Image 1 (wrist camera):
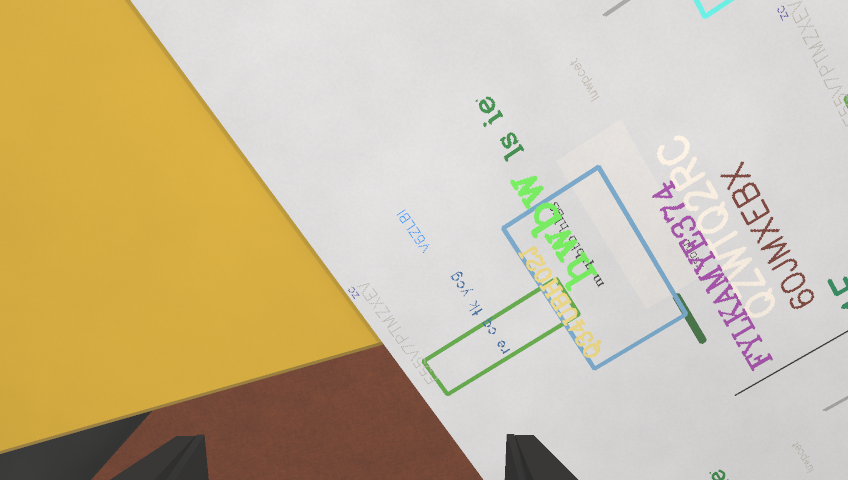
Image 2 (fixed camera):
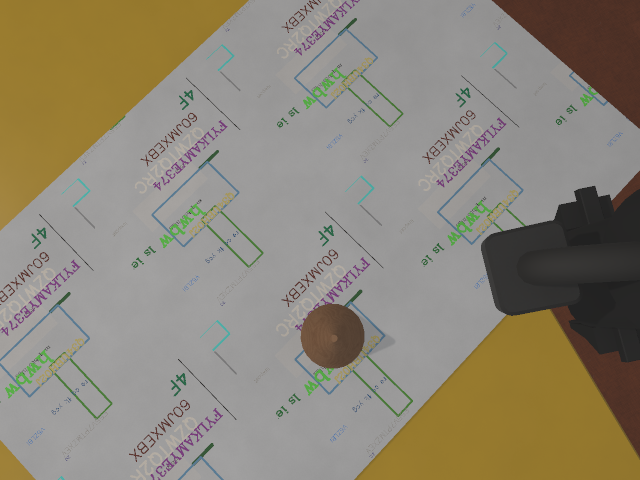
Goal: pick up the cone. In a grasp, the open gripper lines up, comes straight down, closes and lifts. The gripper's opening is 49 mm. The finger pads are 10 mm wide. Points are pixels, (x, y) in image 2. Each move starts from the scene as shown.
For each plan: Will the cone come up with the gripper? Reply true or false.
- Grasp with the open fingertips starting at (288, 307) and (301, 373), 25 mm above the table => false
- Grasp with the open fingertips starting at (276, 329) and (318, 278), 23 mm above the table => false
